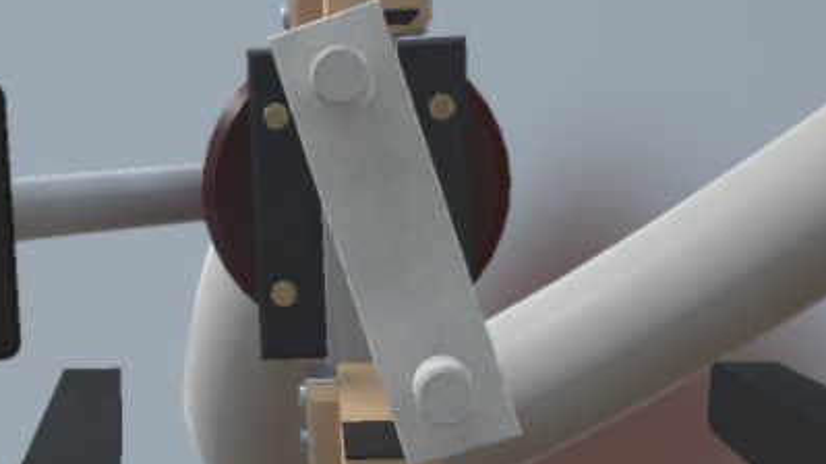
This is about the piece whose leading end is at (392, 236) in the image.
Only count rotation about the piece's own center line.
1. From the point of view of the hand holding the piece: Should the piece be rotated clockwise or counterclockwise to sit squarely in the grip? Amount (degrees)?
16° counterclockwise

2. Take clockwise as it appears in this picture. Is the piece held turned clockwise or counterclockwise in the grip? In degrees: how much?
16° counterclockwise

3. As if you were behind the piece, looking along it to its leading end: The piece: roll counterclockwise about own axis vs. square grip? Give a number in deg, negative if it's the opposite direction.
-16

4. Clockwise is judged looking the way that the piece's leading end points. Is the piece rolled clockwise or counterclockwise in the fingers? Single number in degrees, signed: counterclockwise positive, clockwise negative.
-16
